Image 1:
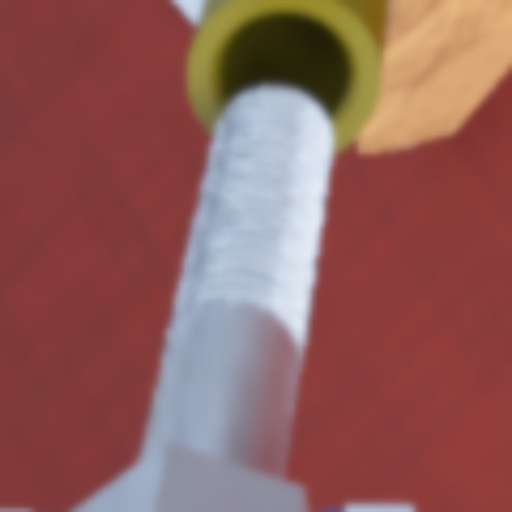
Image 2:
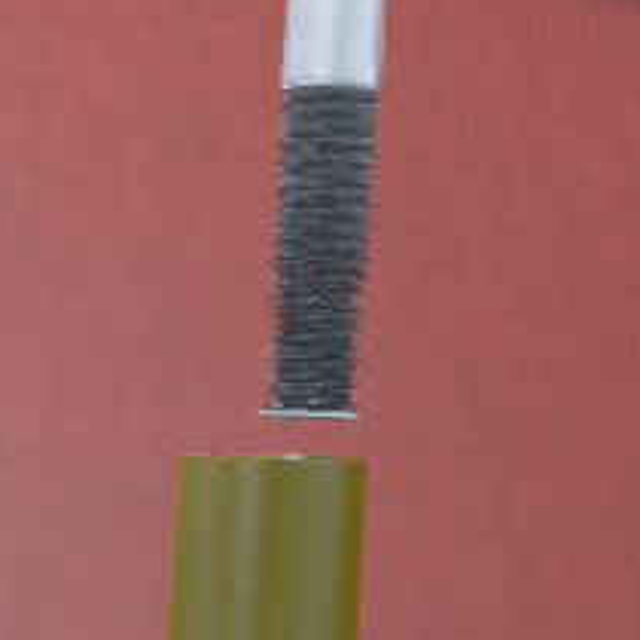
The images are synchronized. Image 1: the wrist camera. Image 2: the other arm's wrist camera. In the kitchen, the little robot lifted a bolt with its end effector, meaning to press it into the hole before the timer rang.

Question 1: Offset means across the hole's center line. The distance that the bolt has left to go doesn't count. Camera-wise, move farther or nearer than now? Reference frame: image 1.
Nearer
